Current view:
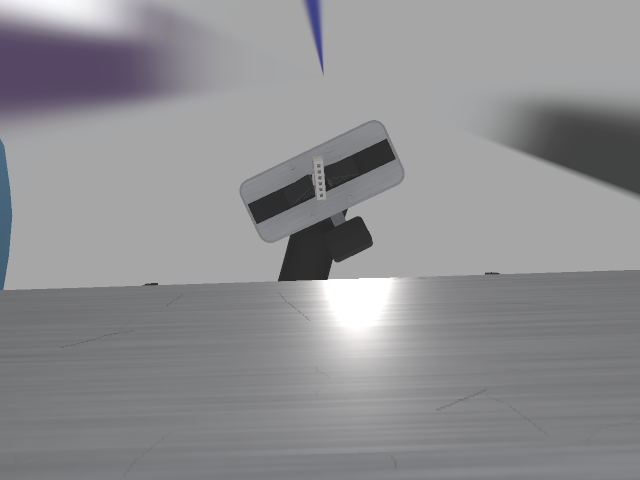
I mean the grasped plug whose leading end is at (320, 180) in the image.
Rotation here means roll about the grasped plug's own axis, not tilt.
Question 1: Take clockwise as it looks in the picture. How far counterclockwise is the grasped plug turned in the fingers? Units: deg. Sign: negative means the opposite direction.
-19.5
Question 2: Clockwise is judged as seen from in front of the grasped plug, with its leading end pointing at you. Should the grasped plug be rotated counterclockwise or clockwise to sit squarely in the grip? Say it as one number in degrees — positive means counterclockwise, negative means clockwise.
+19.5
